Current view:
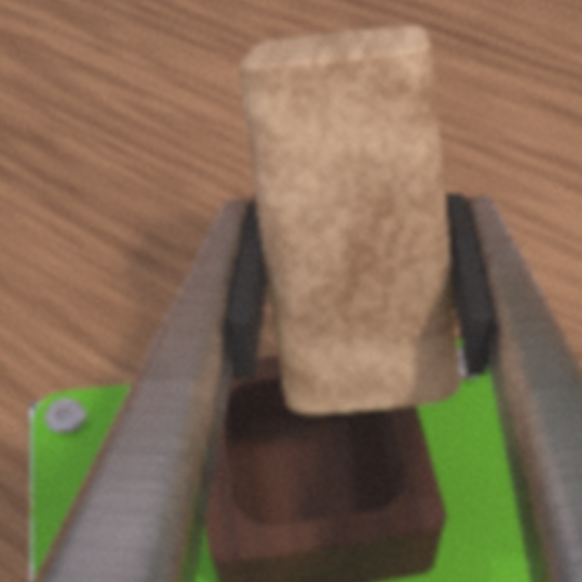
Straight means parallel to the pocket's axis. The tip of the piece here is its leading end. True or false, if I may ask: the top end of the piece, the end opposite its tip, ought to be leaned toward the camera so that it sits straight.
True
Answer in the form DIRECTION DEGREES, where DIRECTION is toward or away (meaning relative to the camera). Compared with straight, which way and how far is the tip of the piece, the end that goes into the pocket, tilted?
toward 31
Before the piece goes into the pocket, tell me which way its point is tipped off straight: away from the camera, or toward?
Toward
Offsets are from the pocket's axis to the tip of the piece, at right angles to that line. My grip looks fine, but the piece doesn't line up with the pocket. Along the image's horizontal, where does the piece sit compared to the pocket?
To the right of it.
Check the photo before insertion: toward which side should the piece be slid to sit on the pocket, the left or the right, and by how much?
The left, 7 mm
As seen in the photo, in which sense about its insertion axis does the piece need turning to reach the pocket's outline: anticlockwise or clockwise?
anticlockwise
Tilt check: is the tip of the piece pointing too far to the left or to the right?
right
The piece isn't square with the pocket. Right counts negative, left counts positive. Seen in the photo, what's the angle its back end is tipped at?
7°
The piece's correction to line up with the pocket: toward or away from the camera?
Toward
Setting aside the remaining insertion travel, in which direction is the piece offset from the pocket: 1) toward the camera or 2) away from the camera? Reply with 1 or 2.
2
